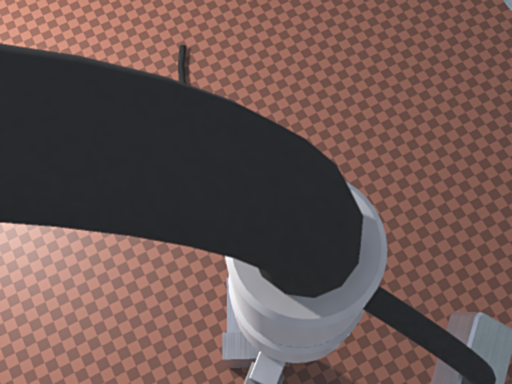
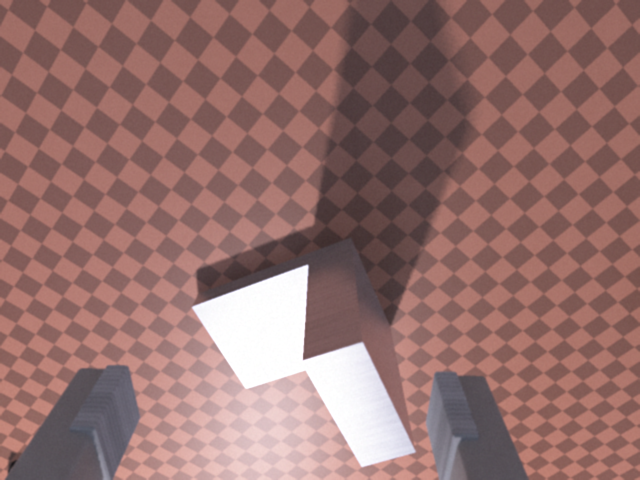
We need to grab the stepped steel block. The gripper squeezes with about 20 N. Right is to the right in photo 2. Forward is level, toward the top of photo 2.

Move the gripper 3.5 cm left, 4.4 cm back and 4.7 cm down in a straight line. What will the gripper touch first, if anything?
The stepped steel block
